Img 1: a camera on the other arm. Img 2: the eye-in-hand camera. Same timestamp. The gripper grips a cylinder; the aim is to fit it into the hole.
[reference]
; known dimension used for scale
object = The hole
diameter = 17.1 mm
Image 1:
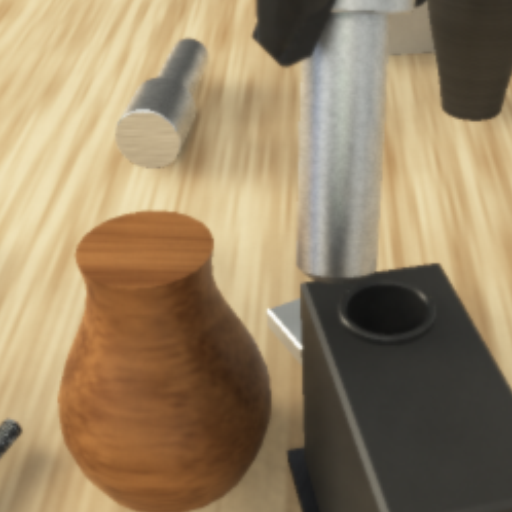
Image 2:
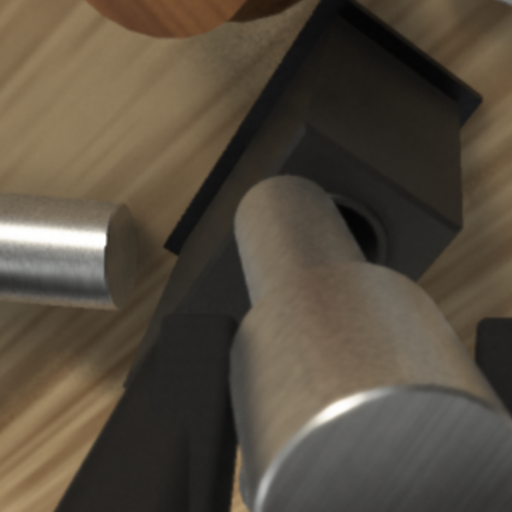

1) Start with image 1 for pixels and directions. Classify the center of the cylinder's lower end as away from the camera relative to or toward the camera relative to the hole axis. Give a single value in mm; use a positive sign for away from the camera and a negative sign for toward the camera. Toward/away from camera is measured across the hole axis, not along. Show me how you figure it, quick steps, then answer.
Image 1: tip at (336, 273), hole at (387, 306)
Image 2: tip at (286, 222), hole at (329, 248)
Let g be the gap along the axis, d the offset away from image 1's camera, and s the offset to the right in image 1
s ≈ -10.8 mm
In image 1 it looks 6.3 mm out along the axis: 0.78 g + 0.62 d + 0.02 s = 6.3
In image 2 it looks -2.6 mm out along the axis: 0.51 g - 0.66 d + 0.54 s = -2.6
Solving: g = 7.6 mm, d = 1.0 mm
=> 1.0
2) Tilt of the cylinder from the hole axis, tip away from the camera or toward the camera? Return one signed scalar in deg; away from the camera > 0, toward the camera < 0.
-18
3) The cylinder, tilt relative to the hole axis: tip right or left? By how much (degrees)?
1° left
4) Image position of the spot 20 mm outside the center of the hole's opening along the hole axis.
(390, 228)
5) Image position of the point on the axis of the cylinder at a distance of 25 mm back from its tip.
(341, 155)
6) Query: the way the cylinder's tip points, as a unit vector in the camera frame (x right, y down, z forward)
[-0.04, 0.96, 0.29]
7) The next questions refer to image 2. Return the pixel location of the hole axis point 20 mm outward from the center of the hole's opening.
(317, 312)
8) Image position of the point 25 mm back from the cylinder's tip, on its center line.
(307, 277)
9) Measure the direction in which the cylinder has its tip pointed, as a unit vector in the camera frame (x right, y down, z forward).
[-0.27, -0.47, 0.84]
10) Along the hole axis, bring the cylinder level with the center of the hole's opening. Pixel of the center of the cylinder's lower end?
(291, 201)
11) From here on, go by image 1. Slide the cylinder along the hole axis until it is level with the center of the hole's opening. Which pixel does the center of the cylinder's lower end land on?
(336, 302)
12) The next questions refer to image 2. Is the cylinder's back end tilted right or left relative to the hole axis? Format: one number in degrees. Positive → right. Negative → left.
12
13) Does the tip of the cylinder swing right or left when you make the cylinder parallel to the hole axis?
right
